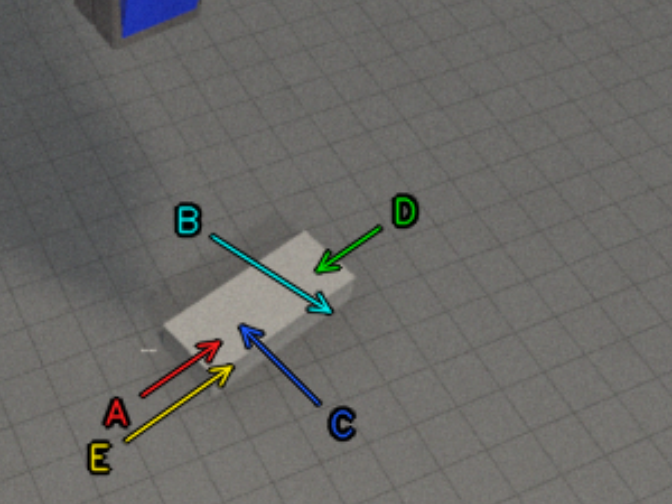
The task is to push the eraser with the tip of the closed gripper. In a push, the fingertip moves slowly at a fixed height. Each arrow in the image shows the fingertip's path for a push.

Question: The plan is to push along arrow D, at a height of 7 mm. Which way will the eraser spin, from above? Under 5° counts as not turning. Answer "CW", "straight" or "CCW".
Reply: straight
